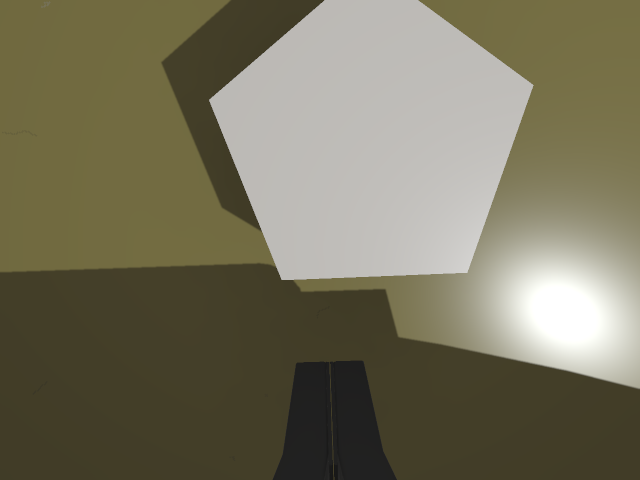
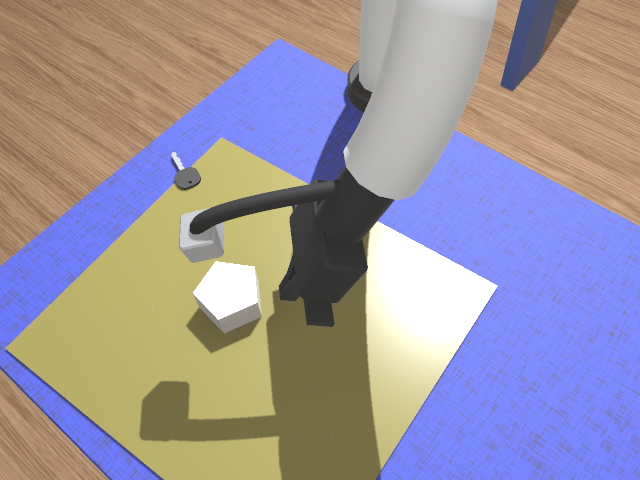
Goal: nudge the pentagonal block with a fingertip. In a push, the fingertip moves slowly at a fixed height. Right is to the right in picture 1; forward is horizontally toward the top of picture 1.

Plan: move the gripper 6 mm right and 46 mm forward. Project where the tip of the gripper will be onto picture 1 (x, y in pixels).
(359, 193)

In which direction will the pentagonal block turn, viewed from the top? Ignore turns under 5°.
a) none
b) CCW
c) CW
a

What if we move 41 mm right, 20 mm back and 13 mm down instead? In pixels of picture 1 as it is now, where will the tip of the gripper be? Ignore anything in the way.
(477, 425)

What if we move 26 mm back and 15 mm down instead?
(329, 438)

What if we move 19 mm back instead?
(330, 452)

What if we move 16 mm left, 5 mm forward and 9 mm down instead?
(268, 346)
